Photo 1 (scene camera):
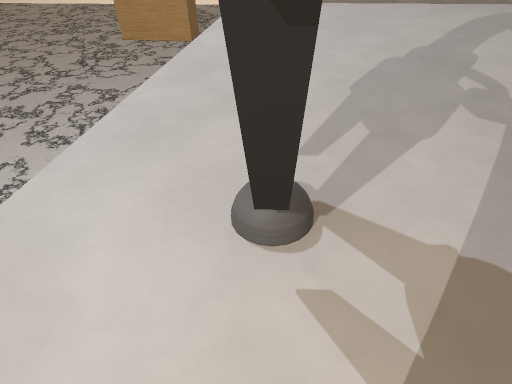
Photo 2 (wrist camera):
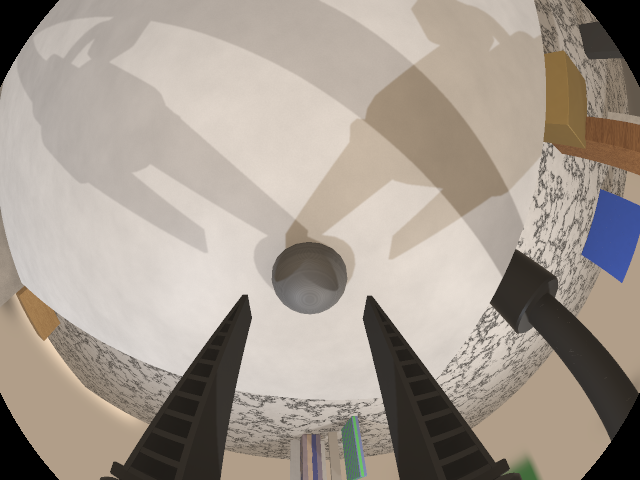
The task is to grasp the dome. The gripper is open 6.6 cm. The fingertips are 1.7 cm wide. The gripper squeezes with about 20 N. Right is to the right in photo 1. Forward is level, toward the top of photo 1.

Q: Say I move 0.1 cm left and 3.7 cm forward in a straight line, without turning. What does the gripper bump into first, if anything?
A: Nothing
